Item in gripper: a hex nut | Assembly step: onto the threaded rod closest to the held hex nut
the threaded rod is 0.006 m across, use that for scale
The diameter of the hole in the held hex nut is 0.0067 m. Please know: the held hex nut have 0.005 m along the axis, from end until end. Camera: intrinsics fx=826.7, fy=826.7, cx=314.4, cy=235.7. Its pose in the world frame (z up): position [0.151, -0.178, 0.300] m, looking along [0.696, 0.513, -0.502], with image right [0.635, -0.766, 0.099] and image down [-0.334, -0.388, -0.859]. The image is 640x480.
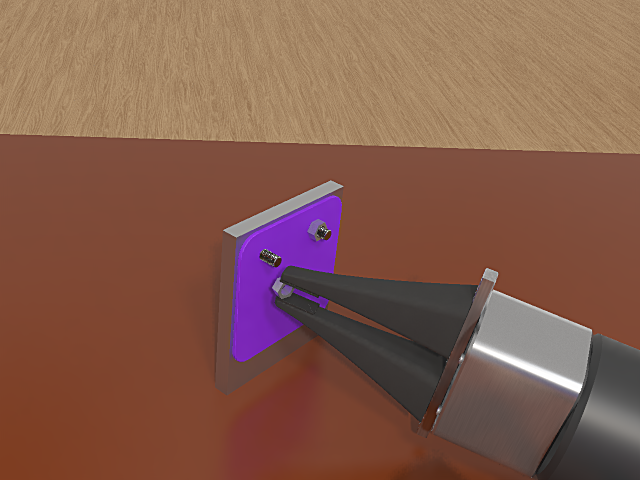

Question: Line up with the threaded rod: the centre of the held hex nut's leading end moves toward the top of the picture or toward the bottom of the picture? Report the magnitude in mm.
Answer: 9 mm up
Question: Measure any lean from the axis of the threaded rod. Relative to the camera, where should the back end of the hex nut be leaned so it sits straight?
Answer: Away from the camera
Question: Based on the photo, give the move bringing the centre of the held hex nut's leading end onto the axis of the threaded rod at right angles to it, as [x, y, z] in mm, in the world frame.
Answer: [0.3, 0.0, 11.4]
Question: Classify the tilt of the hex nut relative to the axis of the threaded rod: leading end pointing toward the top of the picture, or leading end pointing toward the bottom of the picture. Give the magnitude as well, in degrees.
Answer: 9° up
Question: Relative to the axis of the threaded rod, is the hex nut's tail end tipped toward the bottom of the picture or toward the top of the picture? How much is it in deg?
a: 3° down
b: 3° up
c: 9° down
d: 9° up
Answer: c
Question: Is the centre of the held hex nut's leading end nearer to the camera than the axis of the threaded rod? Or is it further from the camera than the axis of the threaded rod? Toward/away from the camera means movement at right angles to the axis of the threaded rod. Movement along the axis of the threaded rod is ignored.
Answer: Further
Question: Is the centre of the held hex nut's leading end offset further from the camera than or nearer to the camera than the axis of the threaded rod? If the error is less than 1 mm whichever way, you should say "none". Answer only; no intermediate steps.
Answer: Further
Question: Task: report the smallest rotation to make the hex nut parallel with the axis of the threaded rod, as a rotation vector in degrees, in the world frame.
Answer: [-1, 0, 13]
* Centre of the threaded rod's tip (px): [278, 262]
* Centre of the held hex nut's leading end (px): [280, 284]
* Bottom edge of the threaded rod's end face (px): [275, 267]
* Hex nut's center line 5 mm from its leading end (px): [286, 289]
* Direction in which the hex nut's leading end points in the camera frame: [-0.60, -0.46, 0.65]
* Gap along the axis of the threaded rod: 3 mm
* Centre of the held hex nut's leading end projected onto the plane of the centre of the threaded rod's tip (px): [275, 281]
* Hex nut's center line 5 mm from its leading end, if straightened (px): [288, 288]
